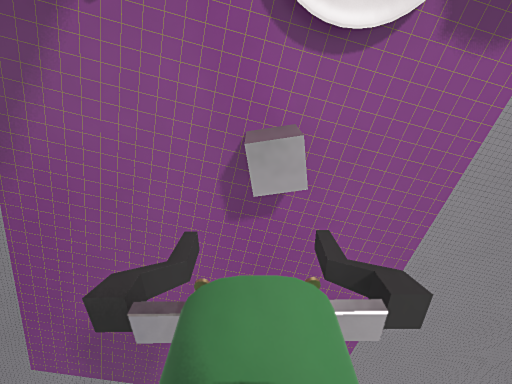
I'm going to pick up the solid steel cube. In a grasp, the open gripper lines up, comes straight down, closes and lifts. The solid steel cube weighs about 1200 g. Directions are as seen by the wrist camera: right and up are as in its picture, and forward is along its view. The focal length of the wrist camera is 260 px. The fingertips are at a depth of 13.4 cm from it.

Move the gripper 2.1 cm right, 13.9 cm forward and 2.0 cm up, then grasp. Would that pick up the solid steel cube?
No.

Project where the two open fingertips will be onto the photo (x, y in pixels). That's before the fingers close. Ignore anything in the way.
(247, 197) and (305, 196)
